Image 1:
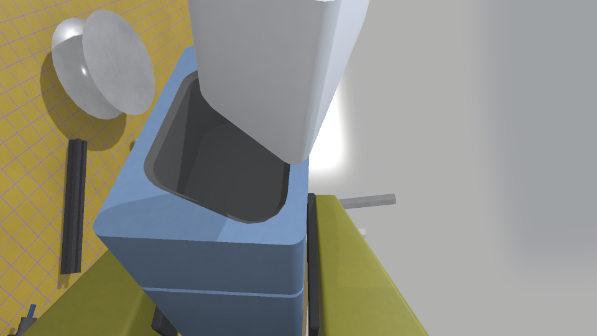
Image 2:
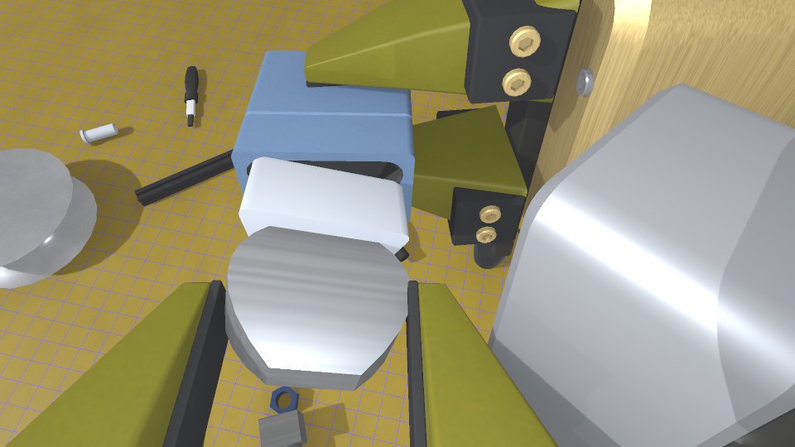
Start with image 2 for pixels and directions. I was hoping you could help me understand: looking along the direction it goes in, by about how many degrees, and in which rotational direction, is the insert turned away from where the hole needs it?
15° clockwise
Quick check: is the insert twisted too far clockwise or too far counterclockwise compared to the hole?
clockwise
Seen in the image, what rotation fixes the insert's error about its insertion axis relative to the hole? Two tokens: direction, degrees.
anticlockwise 15
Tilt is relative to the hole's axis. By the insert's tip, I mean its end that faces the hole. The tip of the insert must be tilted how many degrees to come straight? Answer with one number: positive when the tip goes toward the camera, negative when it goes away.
+7°
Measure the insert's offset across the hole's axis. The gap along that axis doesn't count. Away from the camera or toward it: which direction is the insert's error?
Toward the camera.
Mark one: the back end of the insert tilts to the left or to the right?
right
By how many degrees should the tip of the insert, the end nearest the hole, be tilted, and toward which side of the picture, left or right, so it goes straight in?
2° to the right
